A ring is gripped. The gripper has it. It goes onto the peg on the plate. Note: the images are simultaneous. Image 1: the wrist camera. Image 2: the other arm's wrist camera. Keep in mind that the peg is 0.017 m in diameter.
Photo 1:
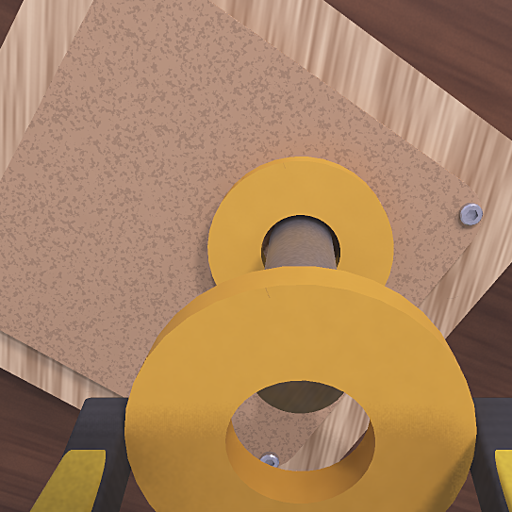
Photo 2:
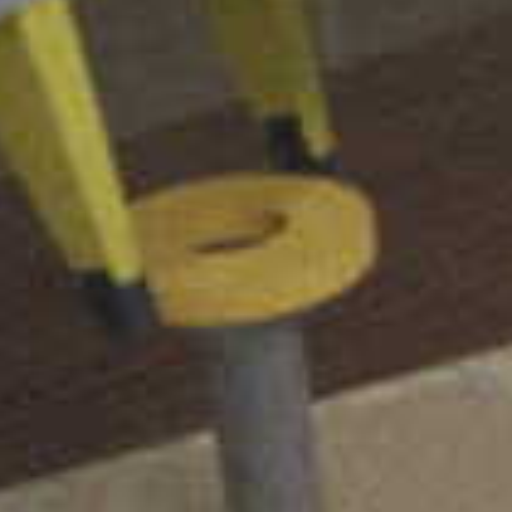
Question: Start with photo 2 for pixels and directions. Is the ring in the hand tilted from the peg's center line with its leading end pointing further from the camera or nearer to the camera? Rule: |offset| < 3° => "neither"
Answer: neither

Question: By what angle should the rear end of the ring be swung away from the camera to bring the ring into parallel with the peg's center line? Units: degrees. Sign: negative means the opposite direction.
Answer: 0

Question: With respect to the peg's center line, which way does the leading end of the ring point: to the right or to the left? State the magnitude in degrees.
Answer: 0°

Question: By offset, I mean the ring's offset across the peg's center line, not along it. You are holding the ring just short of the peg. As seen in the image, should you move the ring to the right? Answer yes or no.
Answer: Yes

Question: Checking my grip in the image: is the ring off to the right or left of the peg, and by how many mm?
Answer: Left, 1 mm

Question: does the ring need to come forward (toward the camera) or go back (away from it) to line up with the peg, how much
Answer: forward, 1 mm

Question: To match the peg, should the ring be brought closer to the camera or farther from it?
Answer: Closer
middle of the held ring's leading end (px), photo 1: (300, 415)
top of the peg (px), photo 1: (300, 369)
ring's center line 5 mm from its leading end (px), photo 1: (300, 438)
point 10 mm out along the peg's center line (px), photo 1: (300, 407)
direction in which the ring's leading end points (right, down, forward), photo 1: [0.00, -0.33, 0.94]
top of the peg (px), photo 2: (247, 317)
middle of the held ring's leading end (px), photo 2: (232, 262)
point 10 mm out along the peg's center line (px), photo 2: (239, 263)
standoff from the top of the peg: 10 mm
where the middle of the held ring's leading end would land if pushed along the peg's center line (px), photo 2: (240, 316)
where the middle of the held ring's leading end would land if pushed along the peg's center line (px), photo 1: (300, 377)
